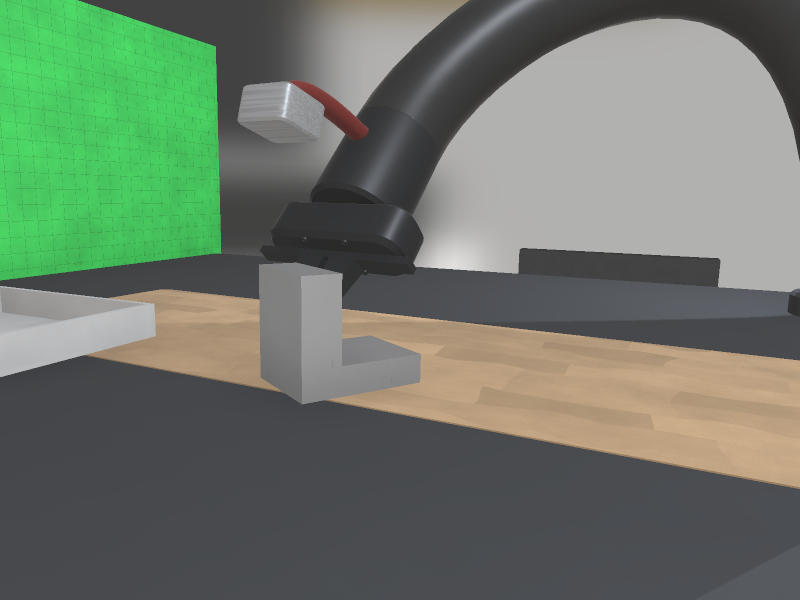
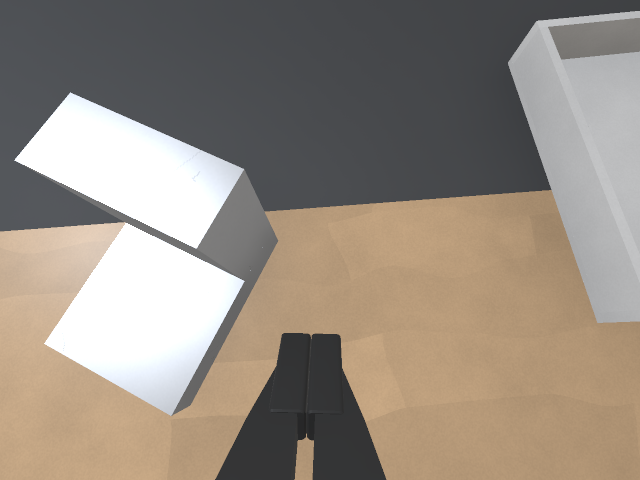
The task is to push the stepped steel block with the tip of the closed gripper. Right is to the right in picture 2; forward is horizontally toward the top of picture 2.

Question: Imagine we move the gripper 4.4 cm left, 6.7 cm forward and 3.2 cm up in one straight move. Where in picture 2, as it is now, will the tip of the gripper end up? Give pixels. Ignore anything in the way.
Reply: (180, 141)

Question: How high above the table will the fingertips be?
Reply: 4.3 cm

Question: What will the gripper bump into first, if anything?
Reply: The stepped steel block
